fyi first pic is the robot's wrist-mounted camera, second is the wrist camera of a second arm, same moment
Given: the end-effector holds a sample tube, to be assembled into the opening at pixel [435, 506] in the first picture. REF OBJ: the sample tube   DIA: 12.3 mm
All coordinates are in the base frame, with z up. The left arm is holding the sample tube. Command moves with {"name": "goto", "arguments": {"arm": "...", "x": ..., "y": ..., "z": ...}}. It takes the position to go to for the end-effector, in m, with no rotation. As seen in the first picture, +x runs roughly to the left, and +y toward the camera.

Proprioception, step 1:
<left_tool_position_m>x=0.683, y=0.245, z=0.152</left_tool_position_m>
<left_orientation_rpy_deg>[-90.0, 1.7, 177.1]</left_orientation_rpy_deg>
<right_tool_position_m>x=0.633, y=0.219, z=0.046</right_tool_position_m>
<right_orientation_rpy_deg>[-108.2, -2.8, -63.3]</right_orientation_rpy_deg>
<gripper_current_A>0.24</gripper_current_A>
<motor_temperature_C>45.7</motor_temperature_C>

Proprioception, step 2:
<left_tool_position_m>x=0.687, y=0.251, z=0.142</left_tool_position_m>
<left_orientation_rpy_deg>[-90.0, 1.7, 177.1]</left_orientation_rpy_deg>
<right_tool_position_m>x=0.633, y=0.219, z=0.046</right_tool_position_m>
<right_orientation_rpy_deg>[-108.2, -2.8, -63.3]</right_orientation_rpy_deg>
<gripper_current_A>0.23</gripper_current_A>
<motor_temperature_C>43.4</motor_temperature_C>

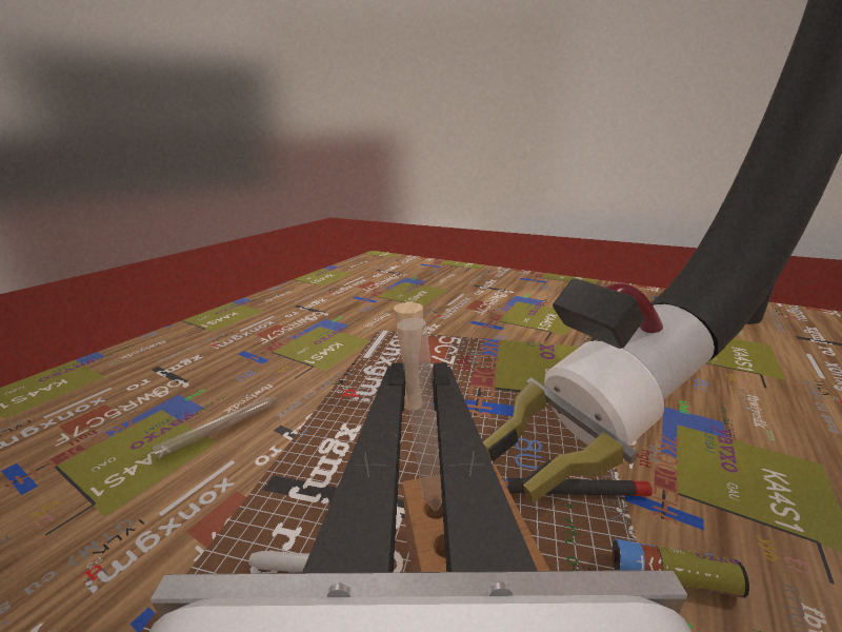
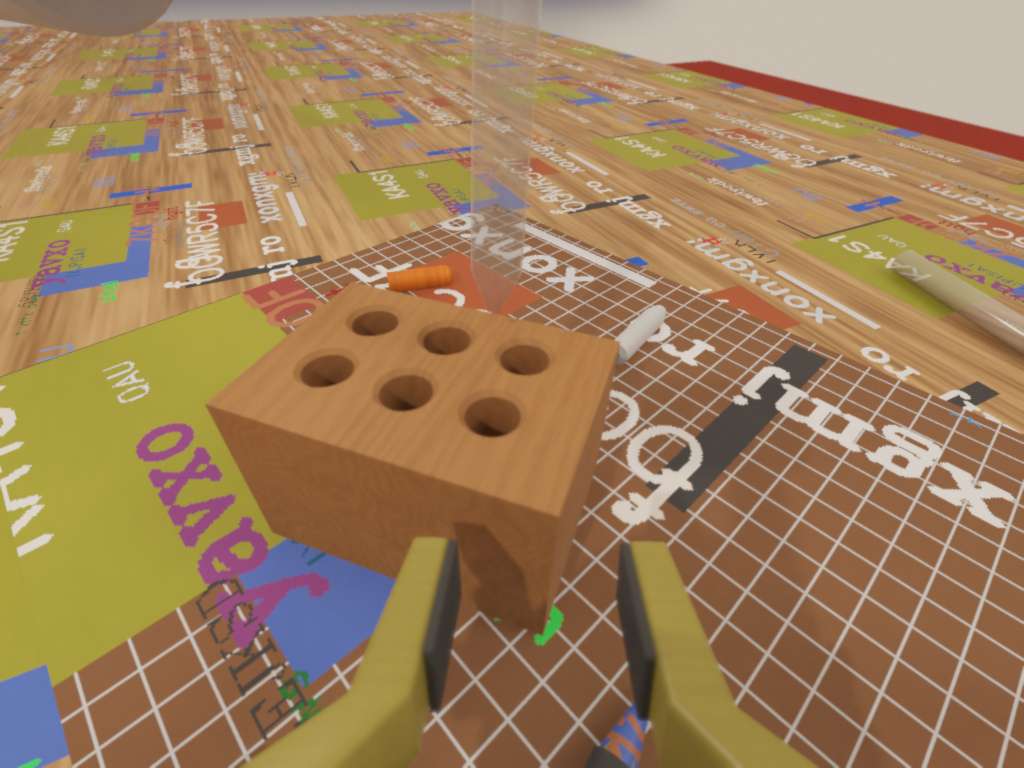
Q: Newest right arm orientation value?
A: [-108.2, -2.8, -63.3]
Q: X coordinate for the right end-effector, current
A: 0.633 m
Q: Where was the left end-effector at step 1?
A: x=0.683, y=0.245, z=0.152
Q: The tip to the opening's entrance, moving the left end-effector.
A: {"name": "goto", "arguments": {"arm": "left", "x": 0.686, "y": 0.242, "z": 0.132}}
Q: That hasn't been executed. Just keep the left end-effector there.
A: {"name": "goto", "arguments": {"arm": "left", "x": 0.687, "y": 0.251, "z": 0.142}}
